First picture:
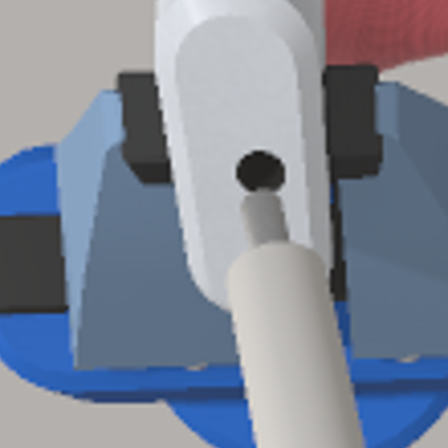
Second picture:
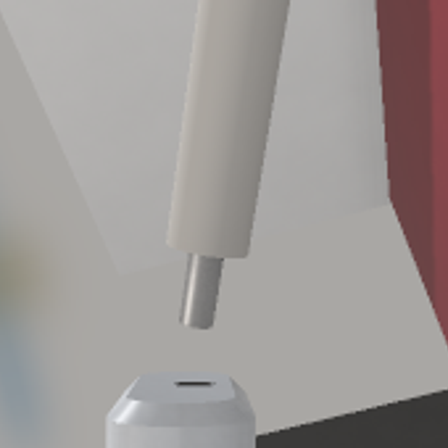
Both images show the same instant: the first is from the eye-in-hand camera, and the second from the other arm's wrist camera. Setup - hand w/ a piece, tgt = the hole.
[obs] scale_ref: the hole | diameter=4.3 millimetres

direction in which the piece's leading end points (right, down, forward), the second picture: [-0.15, 0.93, 0.33]
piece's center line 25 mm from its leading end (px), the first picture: (308, 437)
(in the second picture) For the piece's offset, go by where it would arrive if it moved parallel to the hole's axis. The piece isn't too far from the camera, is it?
Yes, it is.
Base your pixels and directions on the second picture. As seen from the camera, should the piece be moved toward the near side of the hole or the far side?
near
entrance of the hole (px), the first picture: (261, 173)
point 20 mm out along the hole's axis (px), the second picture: (194, 196)
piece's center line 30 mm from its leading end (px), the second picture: (239, 30)
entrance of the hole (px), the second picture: (194, 384)
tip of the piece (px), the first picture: (261, 204)
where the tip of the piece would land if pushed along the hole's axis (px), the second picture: (196, 382)
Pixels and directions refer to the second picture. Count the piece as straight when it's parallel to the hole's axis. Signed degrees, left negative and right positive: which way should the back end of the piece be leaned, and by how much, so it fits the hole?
-8°
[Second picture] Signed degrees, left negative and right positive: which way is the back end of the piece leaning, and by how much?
+8°
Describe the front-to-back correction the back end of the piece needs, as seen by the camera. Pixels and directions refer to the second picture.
Leaning away from the camera
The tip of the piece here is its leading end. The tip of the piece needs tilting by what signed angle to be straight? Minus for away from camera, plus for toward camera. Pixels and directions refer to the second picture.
+13°
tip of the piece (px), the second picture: (196, 324)
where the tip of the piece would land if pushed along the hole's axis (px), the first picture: (261, 161)
